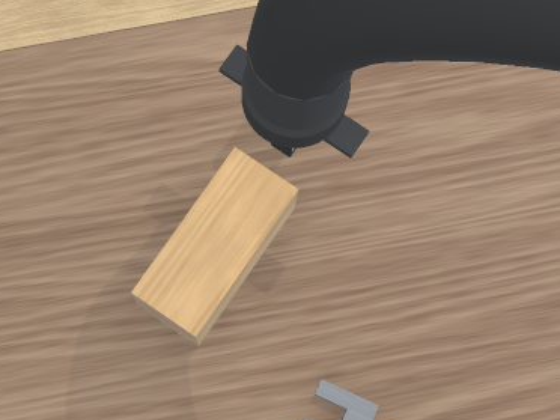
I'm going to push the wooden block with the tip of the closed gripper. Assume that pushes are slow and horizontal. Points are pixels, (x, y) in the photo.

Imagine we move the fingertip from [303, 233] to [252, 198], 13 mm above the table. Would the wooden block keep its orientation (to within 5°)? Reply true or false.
false
